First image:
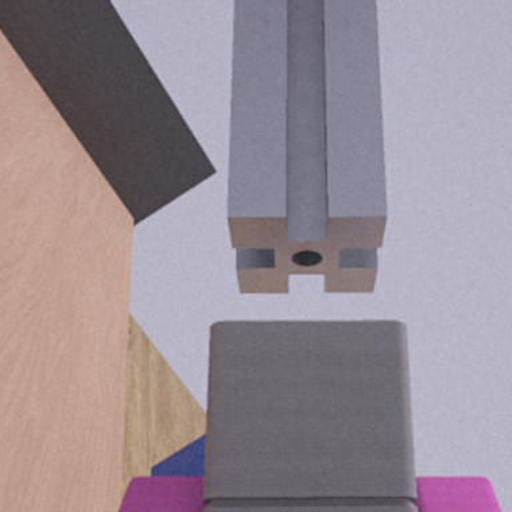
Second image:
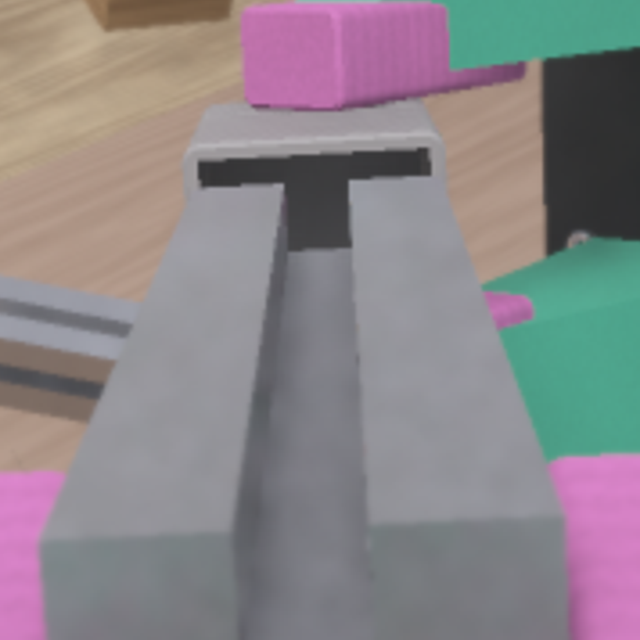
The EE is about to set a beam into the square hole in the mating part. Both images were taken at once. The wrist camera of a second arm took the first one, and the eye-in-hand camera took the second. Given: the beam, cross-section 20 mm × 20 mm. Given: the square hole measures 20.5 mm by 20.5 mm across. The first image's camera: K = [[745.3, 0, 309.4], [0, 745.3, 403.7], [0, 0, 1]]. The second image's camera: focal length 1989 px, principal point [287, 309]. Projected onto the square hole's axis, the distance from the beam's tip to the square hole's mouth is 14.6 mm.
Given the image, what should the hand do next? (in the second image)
It's lined up and straight, so guide it straight in.
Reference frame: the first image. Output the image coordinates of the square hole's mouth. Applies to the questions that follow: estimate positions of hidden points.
[308, 357]
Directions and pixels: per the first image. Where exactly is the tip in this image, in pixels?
[306, 258]
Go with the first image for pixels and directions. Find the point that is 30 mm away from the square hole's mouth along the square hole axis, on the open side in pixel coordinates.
[306, 164]
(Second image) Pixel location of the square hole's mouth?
[319, 268]
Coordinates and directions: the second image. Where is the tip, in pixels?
[323, 302]
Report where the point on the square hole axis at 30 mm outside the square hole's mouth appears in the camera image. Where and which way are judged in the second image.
[321, 345]
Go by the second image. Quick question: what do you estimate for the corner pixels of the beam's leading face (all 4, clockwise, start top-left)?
[193, 188], [439, 175], [450, 414], [209, 426]
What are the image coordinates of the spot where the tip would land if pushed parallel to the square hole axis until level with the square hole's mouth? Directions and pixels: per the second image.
[322, 268]
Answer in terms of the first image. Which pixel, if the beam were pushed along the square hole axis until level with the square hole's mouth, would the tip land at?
[307, 356]
